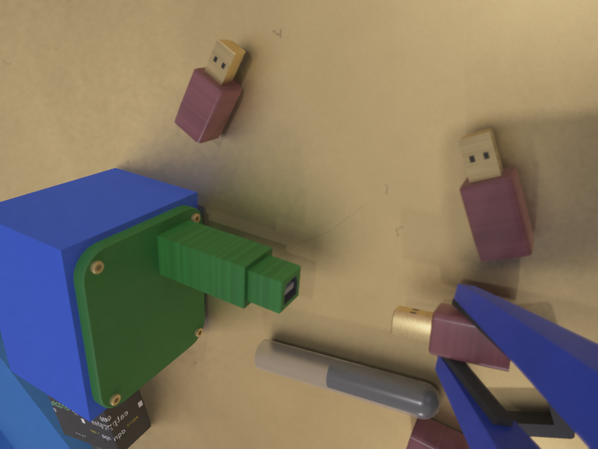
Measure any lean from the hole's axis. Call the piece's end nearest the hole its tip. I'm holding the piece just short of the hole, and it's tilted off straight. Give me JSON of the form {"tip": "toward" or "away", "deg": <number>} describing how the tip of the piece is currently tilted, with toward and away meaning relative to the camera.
{"tip": "away", "deg": 3.2}
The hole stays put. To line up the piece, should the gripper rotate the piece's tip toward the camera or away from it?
Rotate the tip 3.2° toward the camera.
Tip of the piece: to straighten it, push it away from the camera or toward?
Toward
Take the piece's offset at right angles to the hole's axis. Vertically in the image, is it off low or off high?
High
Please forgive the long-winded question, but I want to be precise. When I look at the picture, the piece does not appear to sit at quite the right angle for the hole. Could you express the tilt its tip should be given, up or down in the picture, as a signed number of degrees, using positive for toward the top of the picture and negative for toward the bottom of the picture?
+7.8°
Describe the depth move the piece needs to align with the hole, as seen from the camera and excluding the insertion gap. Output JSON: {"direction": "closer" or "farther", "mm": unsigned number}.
{"direction": "closer", "mm": 4.3}
